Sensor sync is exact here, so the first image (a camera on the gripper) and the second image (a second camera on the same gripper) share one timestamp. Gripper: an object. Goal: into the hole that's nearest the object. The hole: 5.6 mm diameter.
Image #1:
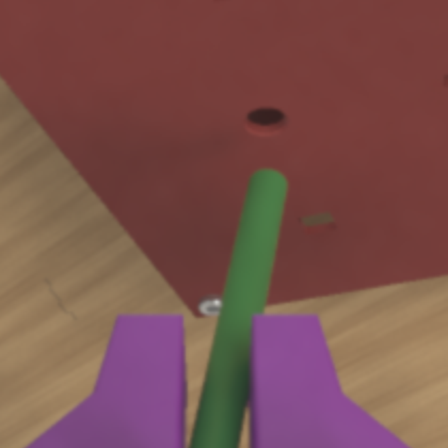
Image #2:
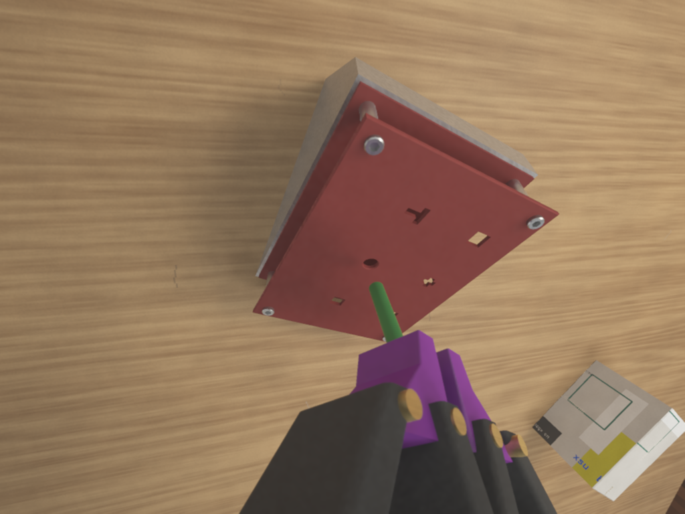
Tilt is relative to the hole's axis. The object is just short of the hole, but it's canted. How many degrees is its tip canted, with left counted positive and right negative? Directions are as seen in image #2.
+8°

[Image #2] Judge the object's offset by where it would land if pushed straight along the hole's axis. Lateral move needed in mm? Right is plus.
-1 mm

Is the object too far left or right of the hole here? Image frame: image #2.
right

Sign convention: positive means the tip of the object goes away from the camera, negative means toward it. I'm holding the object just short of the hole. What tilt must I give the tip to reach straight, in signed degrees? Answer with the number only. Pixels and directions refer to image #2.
-17

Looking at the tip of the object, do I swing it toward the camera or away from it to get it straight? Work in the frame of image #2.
Toward

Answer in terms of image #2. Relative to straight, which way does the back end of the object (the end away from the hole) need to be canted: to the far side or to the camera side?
Far side
